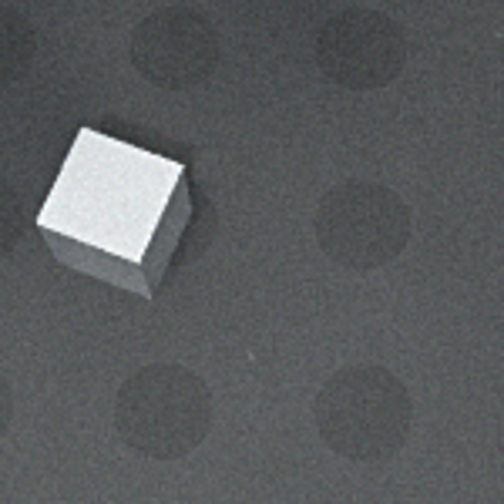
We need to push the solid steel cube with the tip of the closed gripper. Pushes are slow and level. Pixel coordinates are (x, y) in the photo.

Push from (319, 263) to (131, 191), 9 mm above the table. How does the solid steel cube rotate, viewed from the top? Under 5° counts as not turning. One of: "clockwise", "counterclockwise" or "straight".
counterclockwise
